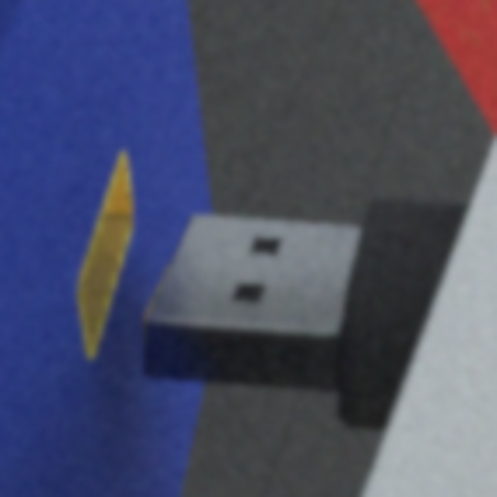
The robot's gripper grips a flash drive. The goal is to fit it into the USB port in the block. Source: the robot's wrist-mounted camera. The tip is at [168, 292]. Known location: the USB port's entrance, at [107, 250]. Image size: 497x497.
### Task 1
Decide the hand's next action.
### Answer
Tilt the flash drive's rear end 6 deg up in the image, pivoting on its tip. Roll it 8 deg counterclockwise, as seen from its rear end. Move the flash drive 2.7 mm up in the image and 2.1 mm towards the camera. Then slide it straight in.
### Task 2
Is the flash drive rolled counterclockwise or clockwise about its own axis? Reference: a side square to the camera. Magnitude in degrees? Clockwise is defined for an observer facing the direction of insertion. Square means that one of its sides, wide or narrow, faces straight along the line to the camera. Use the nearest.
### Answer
35 deg counterclockwise
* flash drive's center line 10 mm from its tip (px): [324, 303]
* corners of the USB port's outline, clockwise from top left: [122, 157], [131, 217], [90, 352], [79, 289]
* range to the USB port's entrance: 10.7 cm
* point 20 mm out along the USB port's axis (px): [425, 242]
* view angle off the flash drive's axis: 78 deg
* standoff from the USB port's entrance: 3.5 mm
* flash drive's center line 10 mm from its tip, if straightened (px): [325, 288]
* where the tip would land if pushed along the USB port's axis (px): [113, 293]
